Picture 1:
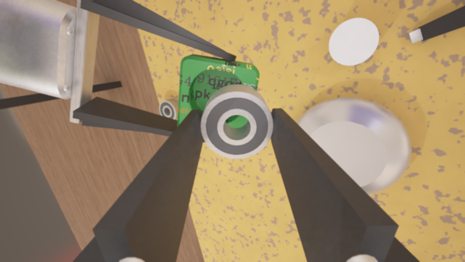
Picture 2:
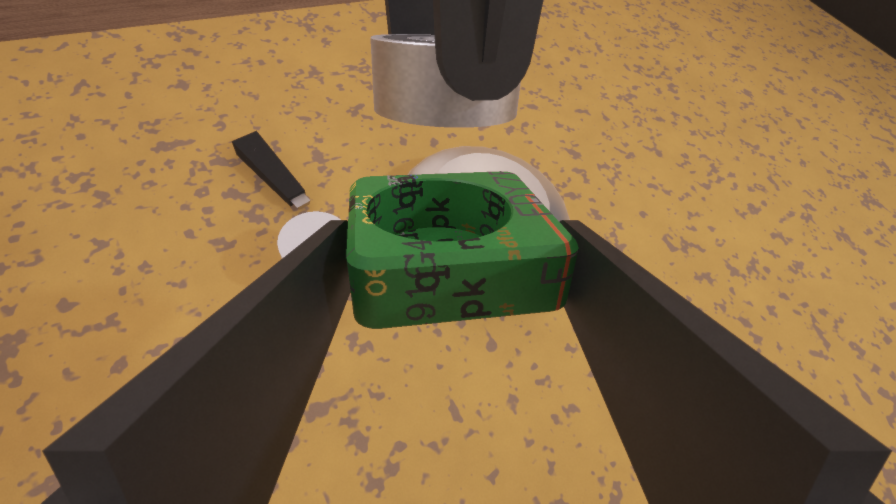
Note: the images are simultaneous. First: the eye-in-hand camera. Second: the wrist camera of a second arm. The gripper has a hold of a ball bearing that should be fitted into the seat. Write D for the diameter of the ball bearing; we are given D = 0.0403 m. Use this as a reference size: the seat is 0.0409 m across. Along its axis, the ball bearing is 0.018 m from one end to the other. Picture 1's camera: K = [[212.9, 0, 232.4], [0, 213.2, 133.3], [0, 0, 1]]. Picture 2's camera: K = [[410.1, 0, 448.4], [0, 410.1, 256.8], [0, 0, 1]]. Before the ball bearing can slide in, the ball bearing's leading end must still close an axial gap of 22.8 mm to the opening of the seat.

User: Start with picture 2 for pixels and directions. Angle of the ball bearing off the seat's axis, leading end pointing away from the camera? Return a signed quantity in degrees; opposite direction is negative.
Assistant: -0.7

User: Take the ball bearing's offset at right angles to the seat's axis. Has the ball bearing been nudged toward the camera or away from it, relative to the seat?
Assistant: Away from it

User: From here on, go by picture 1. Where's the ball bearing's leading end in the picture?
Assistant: [236, 116]

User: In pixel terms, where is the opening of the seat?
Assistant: [217, 98]

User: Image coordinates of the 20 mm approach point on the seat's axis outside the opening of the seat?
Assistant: [215, 106]

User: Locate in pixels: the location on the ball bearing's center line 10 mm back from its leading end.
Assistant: [236, 122]

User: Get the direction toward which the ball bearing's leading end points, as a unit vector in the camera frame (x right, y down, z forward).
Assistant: [0.00, -0.42, 0.91]

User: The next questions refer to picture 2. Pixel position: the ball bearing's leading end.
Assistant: [445, 110]

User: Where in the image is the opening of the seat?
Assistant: [439, 205]

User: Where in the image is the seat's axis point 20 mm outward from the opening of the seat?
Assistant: [440, 133]

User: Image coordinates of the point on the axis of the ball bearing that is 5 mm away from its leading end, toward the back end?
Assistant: [446, 91]

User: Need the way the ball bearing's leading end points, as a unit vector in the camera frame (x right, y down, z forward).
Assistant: [-0.04, 0.86, 0.52]

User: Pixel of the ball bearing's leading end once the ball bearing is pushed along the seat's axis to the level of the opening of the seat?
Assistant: [443, 185]

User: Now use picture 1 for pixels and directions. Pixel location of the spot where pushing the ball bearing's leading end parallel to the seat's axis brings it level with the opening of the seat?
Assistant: [236, 106]

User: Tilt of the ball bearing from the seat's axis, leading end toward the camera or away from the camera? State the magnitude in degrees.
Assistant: 0.9 degrees toward

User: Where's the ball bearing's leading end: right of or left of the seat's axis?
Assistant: right

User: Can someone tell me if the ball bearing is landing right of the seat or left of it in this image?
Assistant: It's landing right of it.
